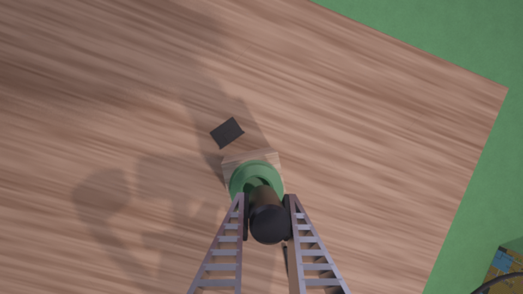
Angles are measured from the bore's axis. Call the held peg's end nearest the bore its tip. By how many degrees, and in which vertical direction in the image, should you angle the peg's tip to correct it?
2° down

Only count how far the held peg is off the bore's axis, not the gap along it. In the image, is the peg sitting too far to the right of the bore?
Yes
